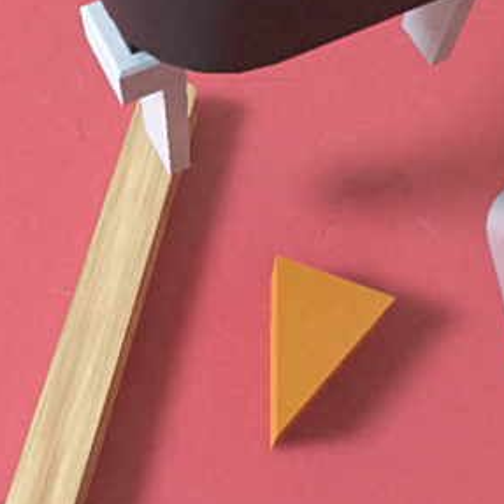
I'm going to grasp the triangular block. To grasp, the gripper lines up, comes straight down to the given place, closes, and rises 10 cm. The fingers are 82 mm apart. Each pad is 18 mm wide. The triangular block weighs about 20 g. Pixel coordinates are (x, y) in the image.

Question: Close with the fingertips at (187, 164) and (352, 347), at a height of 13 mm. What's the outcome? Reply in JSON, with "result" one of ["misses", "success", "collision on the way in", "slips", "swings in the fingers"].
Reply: {"result": "collision on the way in"}
